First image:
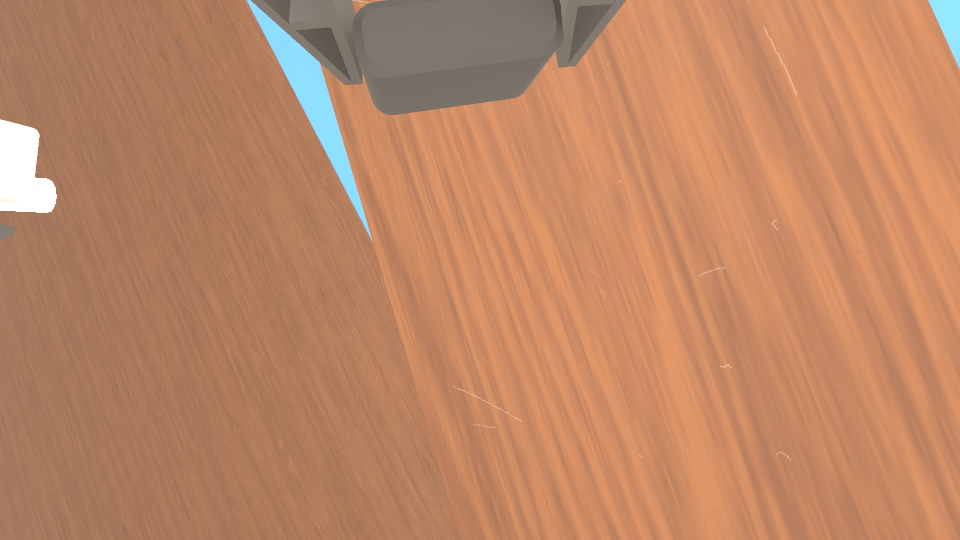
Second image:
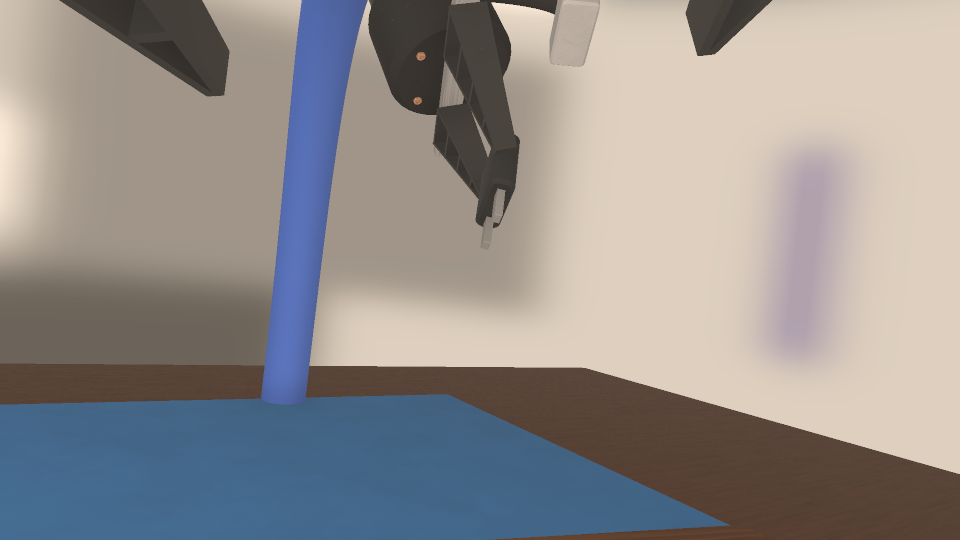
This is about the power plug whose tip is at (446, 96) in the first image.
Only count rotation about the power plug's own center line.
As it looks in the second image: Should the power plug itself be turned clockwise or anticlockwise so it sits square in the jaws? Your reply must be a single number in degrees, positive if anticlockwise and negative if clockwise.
4.5
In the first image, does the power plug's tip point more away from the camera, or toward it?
Away
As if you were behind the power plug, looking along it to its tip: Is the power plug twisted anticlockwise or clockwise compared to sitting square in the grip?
Anticlockwise
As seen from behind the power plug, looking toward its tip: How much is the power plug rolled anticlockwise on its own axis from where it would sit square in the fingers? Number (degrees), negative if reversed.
4.5
